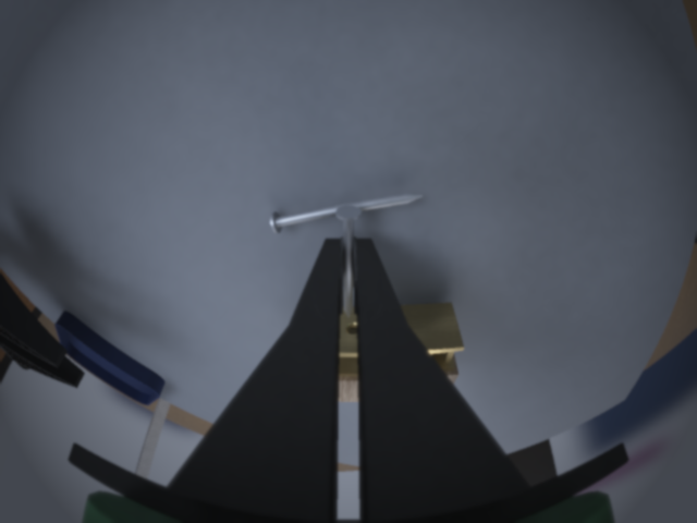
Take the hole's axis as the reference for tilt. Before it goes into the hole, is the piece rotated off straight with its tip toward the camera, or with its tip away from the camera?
It's rotated with its tip away from the camera.

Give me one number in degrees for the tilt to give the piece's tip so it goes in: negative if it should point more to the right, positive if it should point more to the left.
-4°

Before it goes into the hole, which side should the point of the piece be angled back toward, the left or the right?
It should be angled back toward the right.

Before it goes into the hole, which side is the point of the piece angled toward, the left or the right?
It's angled toward the left.

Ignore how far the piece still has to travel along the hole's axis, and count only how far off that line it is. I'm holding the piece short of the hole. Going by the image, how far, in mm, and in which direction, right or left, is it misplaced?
1.5 mm, left

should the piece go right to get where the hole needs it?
yes

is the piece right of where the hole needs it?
no

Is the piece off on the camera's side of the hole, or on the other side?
the other side

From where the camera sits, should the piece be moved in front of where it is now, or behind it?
in front

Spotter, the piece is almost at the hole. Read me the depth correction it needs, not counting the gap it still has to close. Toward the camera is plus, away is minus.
+5.2 mm
